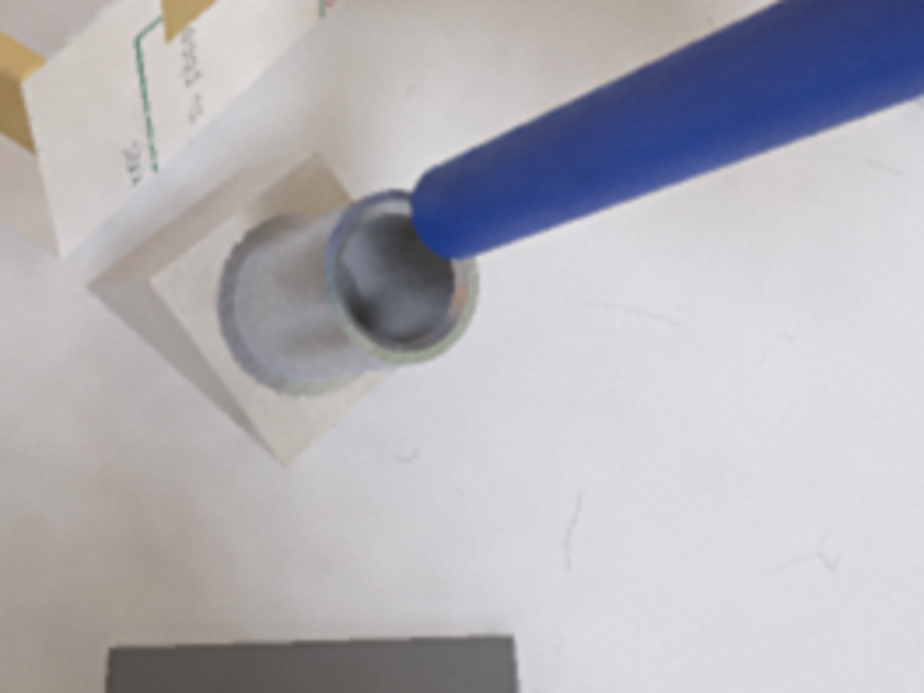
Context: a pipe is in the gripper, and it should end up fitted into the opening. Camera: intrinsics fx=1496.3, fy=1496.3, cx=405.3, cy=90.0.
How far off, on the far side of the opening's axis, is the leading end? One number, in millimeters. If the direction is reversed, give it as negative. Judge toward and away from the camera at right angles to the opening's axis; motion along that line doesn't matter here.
8.1

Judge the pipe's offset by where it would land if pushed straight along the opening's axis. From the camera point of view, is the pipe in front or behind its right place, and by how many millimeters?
Behind, 8.1 mm

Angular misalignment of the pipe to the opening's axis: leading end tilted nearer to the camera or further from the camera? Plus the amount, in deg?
Nearer, 1 degree

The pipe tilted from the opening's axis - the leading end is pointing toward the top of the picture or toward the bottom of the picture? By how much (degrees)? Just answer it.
Down, 2 degrees

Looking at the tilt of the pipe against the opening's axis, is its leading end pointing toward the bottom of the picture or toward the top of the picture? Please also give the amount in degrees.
Down, 2 degrees

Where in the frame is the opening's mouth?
x=403, y=275

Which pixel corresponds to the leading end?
x=453, y=211

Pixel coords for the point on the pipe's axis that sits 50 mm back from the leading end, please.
x=729, y=96

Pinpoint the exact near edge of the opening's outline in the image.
x=347, y=293

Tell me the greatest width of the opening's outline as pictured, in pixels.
131 px

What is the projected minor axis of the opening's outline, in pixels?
114 px

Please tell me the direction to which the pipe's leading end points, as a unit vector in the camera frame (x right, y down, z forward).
[-0.47, 0.27, 0.84]

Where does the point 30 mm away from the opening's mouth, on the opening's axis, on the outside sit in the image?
x=543, y=236

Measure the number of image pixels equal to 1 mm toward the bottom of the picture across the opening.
8.7

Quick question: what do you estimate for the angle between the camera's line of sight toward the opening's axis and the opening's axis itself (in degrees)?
28 degrees

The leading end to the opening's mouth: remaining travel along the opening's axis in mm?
1.8 mm

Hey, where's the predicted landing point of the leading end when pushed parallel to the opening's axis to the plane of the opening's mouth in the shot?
x=446, y=213
